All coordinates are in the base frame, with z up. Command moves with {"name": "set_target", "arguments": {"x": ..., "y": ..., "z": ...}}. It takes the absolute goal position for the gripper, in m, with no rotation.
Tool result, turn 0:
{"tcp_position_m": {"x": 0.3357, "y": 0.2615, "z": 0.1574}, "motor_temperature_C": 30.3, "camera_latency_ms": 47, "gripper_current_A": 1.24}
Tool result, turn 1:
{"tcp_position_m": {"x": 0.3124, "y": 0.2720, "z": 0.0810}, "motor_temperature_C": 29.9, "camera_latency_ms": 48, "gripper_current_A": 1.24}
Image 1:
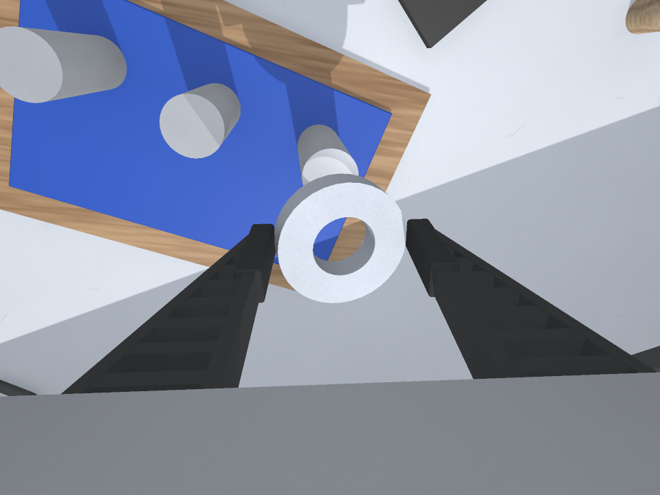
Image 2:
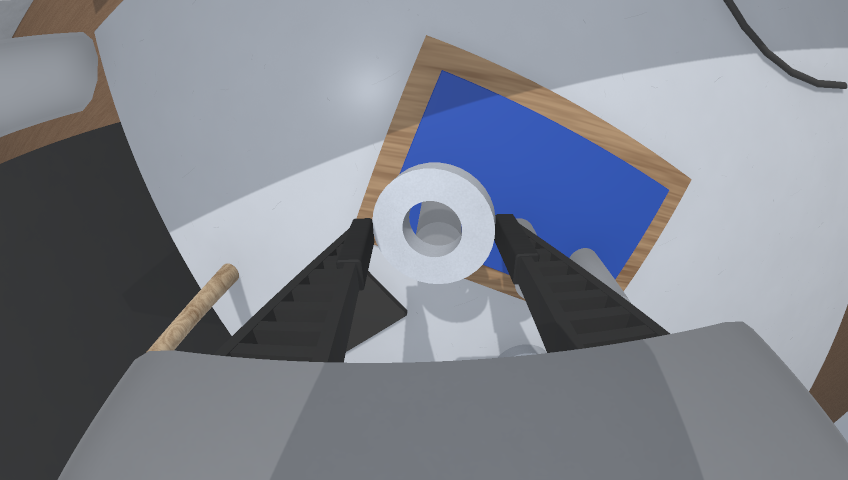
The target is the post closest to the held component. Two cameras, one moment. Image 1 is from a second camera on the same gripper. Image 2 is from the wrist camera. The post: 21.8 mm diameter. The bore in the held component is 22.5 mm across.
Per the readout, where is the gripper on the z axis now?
0.0810
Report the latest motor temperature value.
29.9 C
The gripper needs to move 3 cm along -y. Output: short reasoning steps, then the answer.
Now at {"x": 0.3124, "y": 0.2720, "z": 0.0810}
Move by {"x": 0.0000, "y": -0.0300, "z": 0.0000}
x: 0.3124 + 0.0000 = 0.3124
y: 0.2720 - 0.0300 = 0.2420
z: 0.0810 + 0.0000 = 0.0810
Answer: {"name": "set_target", "arguments": {"x": 0.3124, "y": 0.2420, "z": 0.0810}}
